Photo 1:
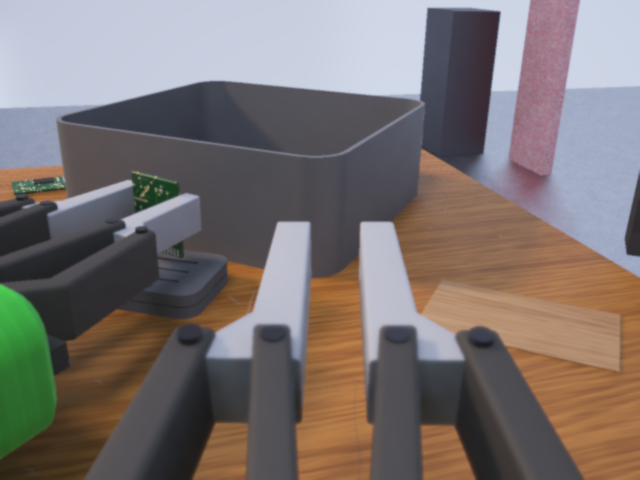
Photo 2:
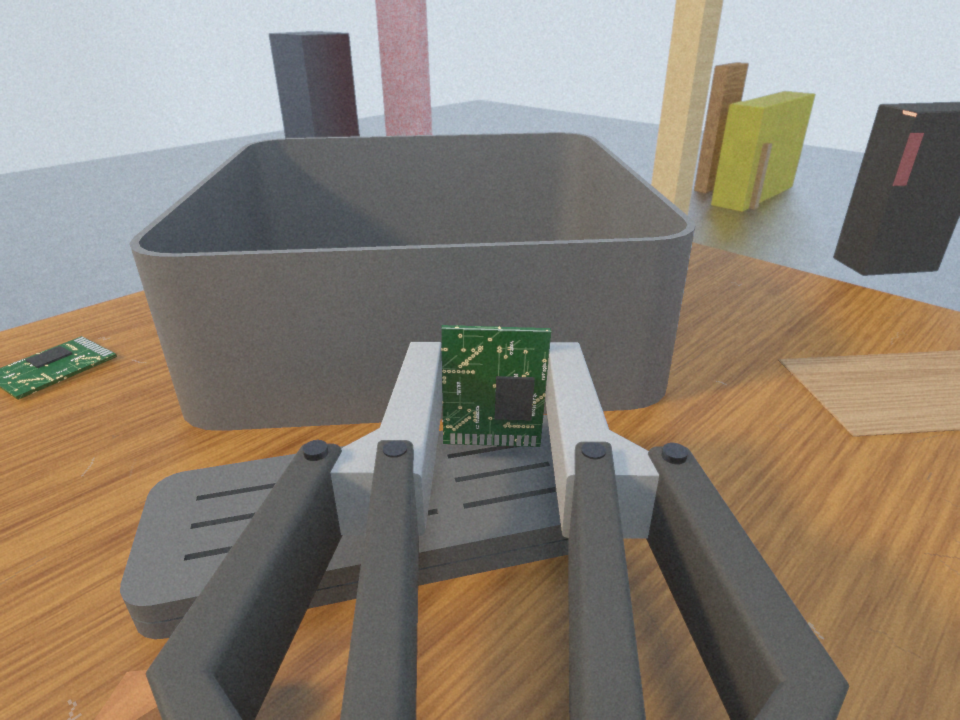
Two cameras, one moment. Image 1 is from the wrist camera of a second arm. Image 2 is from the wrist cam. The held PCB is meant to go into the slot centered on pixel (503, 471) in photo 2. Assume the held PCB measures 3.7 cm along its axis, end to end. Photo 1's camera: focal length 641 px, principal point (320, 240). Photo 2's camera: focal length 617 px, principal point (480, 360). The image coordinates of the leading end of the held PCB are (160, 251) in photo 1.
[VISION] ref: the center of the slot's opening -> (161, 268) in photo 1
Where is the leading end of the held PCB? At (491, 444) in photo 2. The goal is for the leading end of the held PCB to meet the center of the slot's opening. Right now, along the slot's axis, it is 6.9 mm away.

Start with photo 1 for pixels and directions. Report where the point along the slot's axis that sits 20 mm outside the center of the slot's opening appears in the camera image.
(158, 228)
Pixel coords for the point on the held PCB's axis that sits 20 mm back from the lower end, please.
(157, 211)
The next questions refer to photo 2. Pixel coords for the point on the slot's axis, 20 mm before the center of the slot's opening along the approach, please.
(503, 412)
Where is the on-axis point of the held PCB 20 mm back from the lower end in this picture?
(494, 384)
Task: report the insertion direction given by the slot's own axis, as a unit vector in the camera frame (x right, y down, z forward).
[0.01, 0.86, 0.51]
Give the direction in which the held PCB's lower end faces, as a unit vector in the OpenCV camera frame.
[-0.02, 0.84, 0.54]
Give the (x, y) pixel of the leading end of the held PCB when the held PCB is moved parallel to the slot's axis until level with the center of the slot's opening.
(491, 463)
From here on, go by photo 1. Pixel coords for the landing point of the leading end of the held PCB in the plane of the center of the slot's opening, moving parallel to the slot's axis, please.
(161, 264)
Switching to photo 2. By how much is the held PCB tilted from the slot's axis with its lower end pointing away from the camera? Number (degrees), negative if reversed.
2
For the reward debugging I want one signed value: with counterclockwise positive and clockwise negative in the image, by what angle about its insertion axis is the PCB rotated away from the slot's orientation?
-15°
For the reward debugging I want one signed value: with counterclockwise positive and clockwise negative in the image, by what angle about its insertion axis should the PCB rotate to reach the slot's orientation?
15°
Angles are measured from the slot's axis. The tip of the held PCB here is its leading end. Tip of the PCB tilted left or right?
Left
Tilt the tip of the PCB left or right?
Right
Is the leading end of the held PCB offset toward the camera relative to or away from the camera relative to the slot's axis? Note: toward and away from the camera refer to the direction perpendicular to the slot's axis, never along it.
Away
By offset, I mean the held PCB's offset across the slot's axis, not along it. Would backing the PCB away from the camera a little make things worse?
Yes
